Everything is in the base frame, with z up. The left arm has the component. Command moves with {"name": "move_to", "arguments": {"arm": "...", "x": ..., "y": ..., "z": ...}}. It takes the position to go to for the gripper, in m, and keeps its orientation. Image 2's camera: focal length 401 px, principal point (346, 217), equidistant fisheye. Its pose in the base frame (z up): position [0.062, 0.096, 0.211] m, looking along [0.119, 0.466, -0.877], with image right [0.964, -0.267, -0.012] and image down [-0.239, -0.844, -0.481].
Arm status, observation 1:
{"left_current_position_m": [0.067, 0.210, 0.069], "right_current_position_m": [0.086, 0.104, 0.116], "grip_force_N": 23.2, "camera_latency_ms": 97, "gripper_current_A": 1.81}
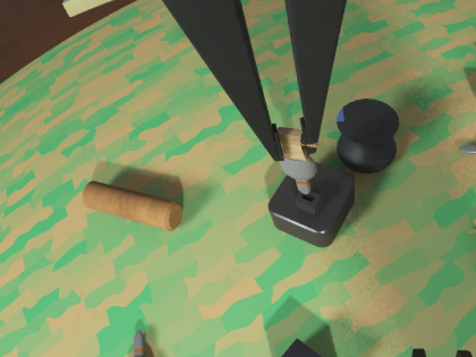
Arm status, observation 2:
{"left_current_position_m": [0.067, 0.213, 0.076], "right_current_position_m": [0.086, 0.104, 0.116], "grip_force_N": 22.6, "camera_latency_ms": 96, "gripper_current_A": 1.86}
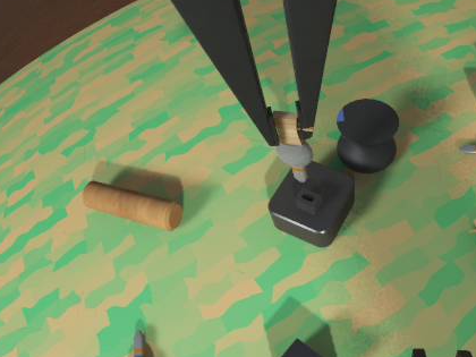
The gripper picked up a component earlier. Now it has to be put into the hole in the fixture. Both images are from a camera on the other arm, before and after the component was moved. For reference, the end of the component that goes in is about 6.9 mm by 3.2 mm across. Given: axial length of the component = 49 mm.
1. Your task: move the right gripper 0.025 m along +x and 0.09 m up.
{"name": "move_to", "arguments": {"arm": "right", "x": 0.111, "y": 0.104, "z": 0.206}}
